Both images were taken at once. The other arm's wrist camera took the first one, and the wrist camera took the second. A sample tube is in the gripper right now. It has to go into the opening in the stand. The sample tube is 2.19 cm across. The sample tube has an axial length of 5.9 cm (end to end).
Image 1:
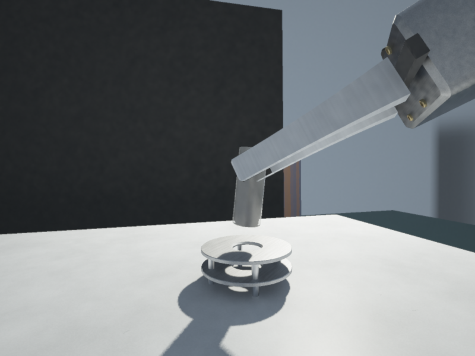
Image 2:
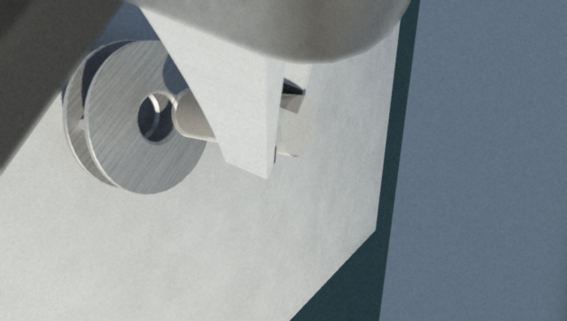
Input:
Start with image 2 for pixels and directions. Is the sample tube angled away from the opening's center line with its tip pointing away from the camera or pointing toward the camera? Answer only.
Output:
away

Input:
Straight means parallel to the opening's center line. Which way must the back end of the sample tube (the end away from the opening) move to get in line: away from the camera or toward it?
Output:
Away from the camera

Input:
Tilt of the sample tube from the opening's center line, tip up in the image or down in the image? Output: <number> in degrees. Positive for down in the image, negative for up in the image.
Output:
0
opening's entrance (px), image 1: (246, 246)
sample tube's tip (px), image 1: (246, 224)
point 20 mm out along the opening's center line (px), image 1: (246, 221)
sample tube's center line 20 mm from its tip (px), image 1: (248, 199)
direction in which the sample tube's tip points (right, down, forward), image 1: [-0.10, 1.00, 0.02]
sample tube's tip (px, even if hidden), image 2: (190, 112)
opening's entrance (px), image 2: (159, 118)
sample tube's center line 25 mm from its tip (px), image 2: (230, 117)
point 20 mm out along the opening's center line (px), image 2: (191, 122)
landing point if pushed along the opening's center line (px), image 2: (161, 108)
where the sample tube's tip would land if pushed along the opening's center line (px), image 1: (246, 247)
